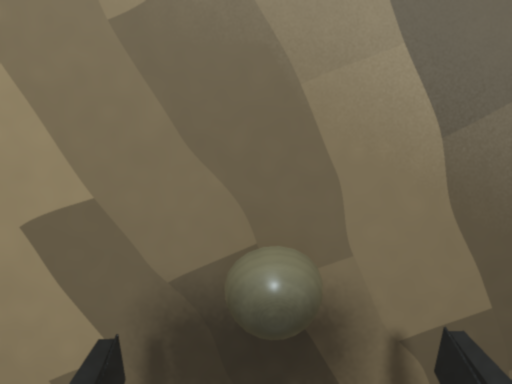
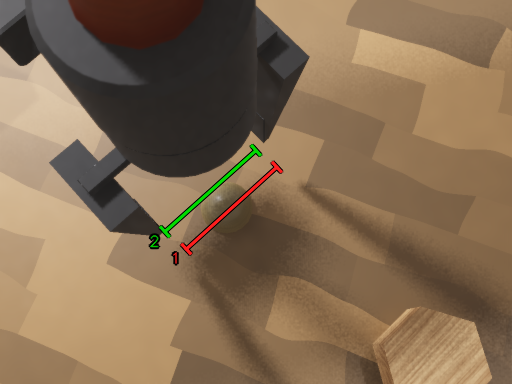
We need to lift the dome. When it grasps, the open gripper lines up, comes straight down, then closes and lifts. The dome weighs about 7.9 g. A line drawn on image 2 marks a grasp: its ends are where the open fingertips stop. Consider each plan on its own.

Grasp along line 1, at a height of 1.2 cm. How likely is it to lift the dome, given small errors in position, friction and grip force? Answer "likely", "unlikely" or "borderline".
unlikely

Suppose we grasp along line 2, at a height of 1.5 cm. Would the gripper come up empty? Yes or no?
Yes
